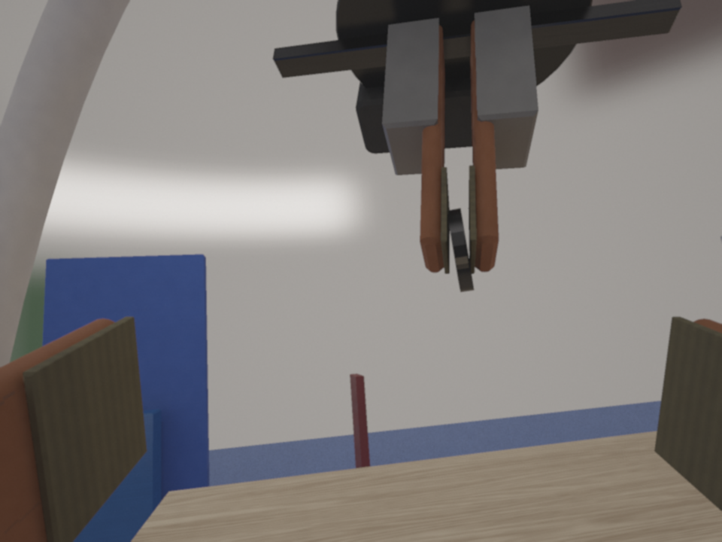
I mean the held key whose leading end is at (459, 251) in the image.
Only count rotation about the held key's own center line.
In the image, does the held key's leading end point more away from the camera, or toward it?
Toward

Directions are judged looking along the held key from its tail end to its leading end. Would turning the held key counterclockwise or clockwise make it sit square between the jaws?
Counterclockwise

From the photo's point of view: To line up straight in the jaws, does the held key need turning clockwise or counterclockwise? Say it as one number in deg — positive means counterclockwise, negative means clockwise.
-8
